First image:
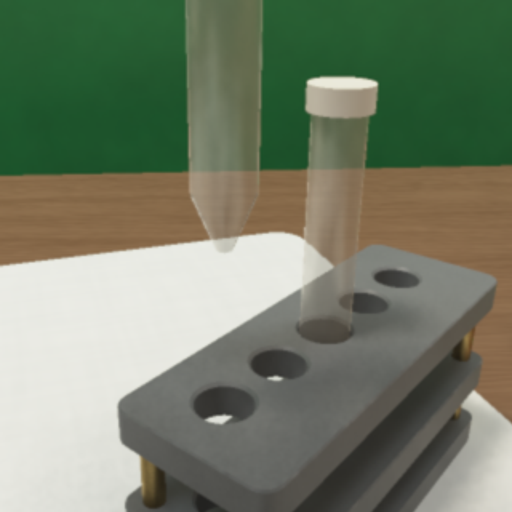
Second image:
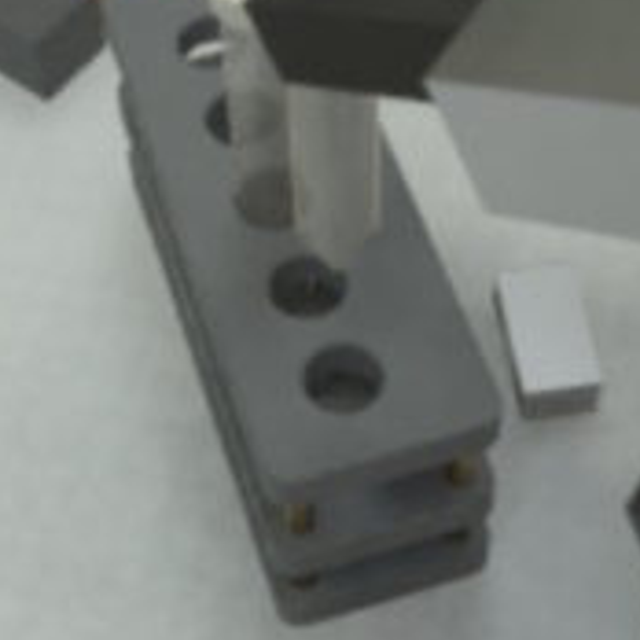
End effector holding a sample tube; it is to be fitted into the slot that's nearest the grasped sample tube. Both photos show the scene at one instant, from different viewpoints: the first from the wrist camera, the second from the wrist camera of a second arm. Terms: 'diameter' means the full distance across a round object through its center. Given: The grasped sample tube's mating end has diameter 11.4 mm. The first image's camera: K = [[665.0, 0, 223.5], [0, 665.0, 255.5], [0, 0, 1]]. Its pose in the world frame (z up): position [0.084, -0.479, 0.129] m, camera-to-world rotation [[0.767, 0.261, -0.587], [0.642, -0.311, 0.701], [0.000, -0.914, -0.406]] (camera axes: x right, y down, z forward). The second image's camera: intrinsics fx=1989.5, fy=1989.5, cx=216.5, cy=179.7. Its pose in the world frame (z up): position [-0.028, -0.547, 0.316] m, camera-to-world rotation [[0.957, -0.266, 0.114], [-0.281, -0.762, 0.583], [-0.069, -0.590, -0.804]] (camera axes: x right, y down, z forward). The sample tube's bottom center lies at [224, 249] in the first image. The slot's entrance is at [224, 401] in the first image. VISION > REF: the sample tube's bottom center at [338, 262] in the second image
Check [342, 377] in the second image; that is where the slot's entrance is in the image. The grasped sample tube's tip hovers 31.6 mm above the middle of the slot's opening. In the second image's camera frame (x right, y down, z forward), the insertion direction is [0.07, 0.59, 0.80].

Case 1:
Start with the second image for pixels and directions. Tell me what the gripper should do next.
It's lined up and straight, so push it straight in.
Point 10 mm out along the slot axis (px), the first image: [224, 356]
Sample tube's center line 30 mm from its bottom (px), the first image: [224, 70]
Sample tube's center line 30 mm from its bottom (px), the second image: [333, 131]
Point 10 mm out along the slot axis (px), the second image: [341, 342]
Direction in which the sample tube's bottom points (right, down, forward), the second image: [0.07, 0.59, 0.80]
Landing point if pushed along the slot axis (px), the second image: [342, 377]
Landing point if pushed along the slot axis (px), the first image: [224, 401]
